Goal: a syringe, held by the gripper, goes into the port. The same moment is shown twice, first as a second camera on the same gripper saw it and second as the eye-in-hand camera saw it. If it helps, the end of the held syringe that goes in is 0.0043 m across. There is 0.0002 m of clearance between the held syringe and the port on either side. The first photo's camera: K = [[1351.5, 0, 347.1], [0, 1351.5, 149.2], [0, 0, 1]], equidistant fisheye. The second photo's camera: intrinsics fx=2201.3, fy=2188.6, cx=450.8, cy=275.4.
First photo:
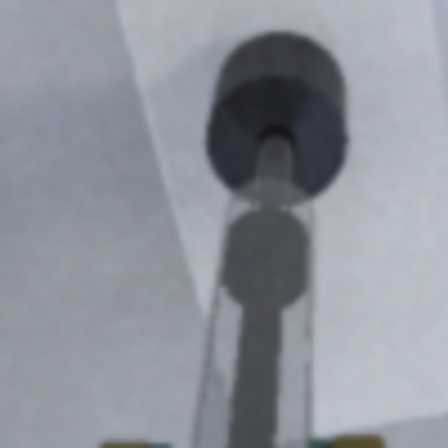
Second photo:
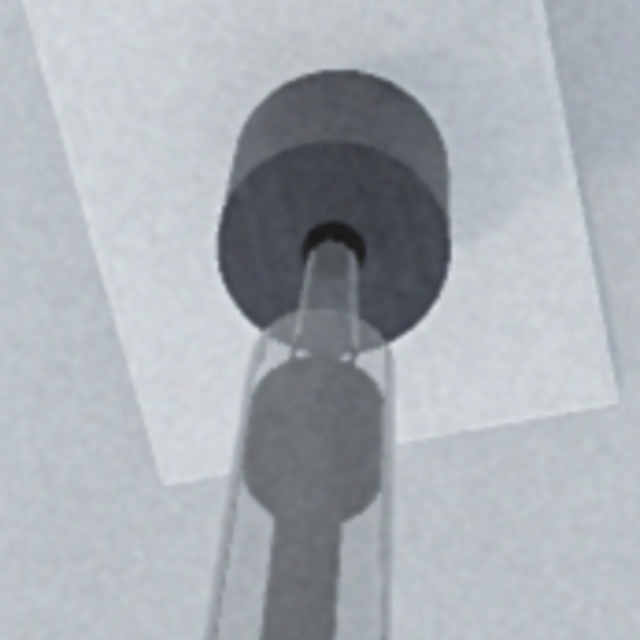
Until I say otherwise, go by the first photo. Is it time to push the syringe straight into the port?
Yes. It's lined up and straight, so push it straight in.
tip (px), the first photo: (276, 149)
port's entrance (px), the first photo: (276, 143)
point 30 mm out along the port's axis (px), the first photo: (265, 266)
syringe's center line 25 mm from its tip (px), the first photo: (267, 251)
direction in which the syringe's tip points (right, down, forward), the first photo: [-0.01, -0.40, 0.91]
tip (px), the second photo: (332, 263)
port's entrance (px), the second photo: (333, 250)
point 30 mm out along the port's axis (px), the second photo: (315, 448)
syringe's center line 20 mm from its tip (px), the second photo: (320, 390)
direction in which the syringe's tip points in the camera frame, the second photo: [-0.01, -0.40, 0.91]
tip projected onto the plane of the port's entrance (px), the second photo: (333, 252)
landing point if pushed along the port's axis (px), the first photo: (276, 142)
